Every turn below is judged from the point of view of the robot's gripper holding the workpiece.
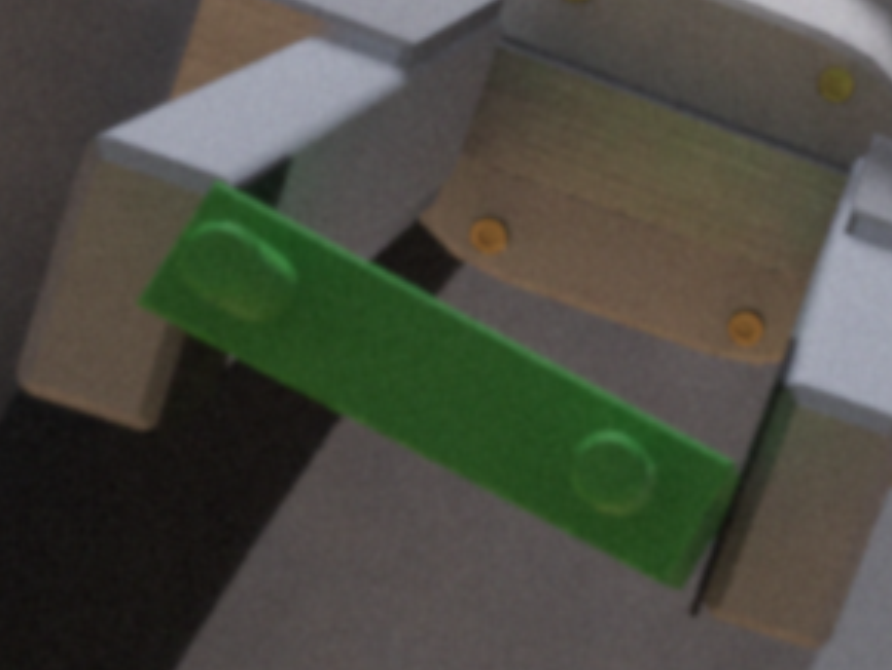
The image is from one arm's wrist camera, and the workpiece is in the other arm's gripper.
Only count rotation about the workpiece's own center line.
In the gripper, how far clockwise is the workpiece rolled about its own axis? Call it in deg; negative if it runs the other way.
-10

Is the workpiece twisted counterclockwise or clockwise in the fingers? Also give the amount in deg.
10 degrees counterclockwise
